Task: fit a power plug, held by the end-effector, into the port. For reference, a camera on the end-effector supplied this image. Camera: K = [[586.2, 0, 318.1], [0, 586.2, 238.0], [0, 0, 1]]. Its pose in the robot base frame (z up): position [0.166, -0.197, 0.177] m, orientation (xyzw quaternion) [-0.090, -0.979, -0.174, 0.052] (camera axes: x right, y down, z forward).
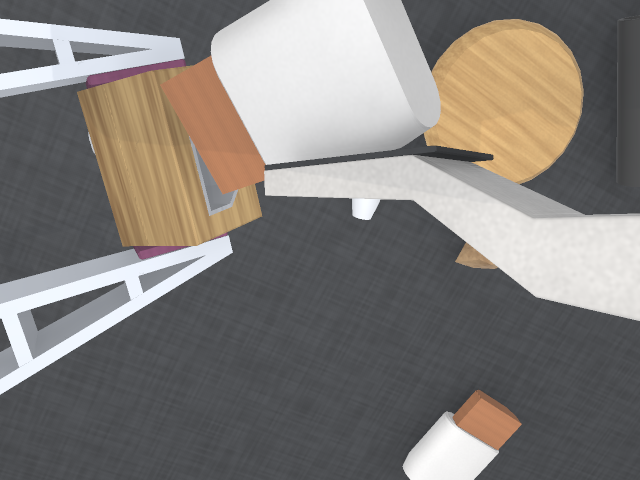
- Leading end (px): (205, 132)
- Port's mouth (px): (213, 150)
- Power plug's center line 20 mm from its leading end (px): (279, 99)
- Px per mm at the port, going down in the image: 4.7
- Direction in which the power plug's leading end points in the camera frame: [-0.76, 0.18, 0.62]
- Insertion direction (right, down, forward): [-0.80, 0.01, 0.60]
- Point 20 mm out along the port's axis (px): (284, 140)
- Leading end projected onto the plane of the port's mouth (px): (183, 136)
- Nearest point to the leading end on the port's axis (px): (235, 147)
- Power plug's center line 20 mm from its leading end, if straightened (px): (283, 119)
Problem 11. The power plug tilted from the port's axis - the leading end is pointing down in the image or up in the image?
Down
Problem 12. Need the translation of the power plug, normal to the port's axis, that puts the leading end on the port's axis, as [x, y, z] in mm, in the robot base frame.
[-4.9, 4.8, -4.8]
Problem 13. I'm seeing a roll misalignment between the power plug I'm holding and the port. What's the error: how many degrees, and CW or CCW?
12° CCW
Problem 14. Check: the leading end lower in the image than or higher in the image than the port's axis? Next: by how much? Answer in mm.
3.8 mm higher
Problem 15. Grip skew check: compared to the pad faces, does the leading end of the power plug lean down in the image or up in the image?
Down
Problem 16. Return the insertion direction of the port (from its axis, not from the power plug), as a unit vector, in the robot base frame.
[0.74, 0.09, -0.66]
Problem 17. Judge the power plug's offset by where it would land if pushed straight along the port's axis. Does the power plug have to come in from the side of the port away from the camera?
No
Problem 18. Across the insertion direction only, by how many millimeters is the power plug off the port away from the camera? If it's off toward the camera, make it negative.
-7.4 mm
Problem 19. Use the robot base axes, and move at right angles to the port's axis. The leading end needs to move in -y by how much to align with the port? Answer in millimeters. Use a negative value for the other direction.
-4.8
